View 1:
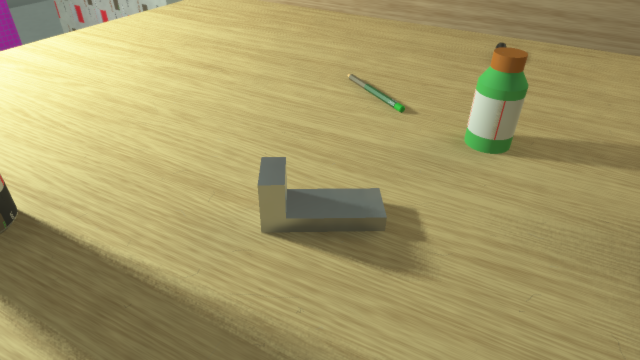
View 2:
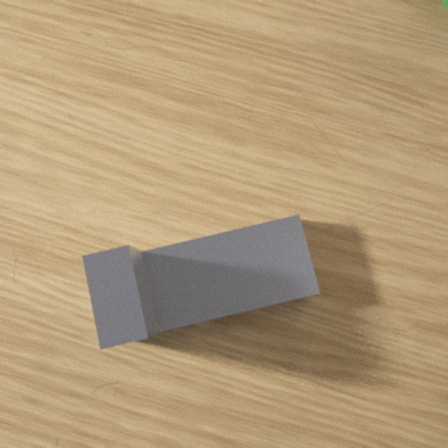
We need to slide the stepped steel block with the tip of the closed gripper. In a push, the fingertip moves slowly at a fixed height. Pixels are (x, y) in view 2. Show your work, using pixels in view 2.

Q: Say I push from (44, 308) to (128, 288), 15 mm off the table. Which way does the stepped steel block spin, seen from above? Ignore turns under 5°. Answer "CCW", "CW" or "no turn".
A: Center of mass: (184, 282)
Looking along the push, its line passes 3 mm left of the center of mass.
That leaves almost no lever to turn it.
Answer: no turn
